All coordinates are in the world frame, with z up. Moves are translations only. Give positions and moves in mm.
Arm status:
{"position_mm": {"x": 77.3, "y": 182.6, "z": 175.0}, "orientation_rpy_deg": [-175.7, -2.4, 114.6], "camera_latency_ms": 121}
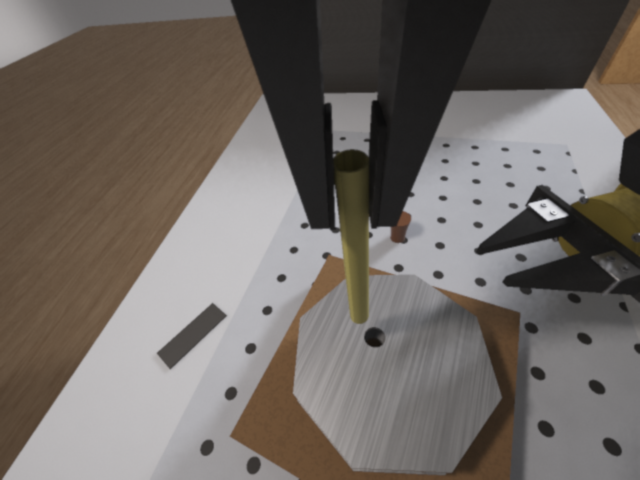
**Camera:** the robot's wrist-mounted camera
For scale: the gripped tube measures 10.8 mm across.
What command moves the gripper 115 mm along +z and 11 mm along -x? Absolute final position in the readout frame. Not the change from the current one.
{"x": 66.3, "y": 182.6, "z": 290.0}
